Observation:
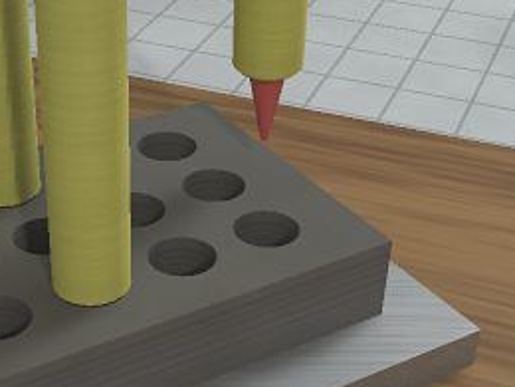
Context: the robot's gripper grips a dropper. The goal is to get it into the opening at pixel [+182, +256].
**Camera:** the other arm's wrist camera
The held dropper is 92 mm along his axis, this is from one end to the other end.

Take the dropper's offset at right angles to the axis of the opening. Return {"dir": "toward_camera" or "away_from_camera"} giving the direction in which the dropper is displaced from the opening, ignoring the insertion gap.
{"dir": "away_from_camera"}

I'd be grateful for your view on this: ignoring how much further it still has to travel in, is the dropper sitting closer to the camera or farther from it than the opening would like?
farther

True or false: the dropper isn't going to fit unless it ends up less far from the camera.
True

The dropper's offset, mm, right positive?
17.5 mm

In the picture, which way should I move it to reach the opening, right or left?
left

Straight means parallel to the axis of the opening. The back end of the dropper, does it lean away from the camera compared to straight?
No

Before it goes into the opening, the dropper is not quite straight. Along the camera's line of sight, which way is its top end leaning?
Toward the camera
